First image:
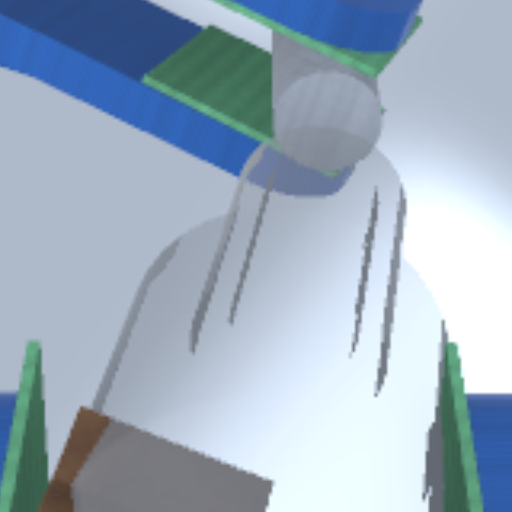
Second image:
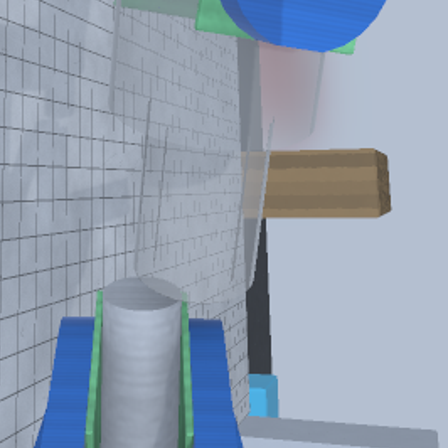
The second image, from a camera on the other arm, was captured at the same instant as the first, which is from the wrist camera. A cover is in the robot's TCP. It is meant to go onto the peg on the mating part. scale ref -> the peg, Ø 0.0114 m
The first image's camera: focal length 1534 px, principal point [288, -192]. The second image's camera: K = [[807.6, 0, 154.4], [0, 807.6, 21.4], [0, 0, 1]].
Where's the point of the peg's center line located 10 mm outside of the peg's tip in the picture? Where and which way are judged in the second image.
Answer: [143, 225]

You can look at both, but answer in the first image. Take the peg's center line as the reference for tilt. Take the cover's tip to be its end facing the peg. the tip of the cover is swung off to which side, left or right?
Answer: right

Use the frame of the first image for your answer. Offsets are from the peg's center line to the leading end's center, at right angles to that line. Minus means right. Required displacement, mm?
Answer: -1.4 mm

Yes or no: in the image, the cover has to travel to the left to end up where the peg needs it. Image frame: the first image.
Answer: No

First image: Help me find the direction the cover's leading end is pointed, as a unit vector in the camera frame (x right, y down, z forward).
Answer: [0.14, -0.29, 0.95]

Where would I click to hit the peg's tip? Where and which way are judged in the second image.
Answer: [142, 292]

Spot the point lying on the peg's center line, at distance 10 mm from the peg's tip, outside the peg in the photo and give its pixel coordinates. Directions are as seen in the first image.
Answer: [332, 170]

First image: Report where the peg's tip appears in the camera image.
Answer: [327, 121]

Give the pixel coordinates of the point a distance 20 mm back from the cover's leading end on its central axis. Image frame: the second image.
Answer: [207, 142]

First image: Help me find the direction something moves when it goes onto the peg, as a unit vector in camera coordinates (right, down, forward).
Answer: [-0.02, -0.28, 0.96]

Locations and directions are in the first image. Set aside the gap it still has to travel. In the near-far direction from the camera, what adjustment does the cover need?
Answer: Move it nearer the camera.

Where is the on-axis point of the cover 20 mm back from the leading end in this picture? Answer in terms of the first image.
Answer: [295, 317]

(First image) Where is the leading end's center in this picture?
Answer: [321, 200]

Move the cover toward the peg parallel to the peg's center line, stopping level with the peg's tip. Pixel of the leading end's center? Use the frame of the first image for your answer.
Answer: [320, 186]

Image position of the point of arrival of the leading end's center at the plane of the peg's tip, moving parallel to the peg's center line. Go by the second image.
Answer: [192, 288]

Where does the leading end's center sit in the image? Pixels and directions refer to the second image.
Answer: [193, 269]

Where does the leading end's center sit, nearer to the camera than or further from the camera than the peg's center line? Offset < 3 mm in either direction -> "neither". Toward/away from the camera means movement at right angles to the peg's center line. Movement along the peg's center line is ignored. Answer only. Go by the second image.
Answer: neither

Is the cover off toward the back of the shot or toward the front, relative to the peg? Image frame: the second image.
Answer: Toward the back
